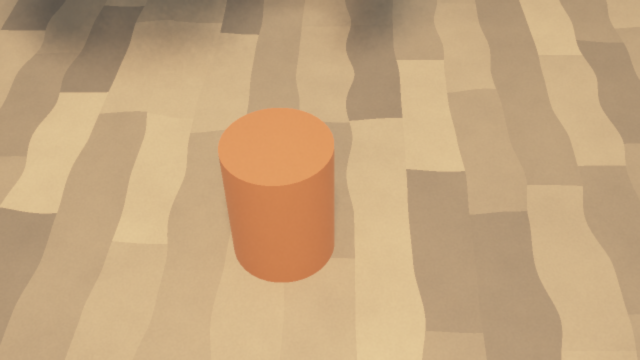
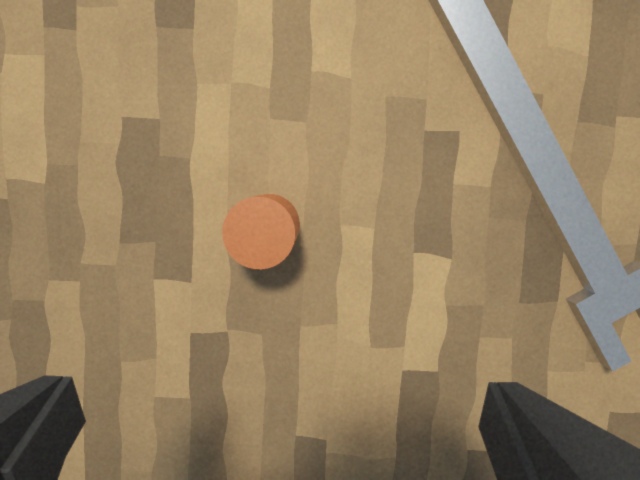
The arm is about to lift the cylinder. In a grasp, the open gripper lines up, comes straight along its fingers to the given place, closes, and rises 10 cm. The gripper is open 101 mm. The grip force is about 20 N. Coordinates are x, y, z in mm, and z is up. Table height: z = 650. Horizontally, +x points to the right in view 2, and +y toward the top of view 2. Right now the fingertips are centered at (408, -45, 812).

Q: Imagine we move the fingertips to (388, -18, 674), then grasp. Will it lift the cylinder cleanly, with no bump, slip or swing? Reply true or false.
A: true

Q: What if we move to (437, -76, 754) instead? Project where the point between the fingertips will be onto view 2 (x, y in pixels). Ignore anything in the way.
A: (372, 407)

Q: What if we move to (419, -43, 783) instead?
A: (325, 352)
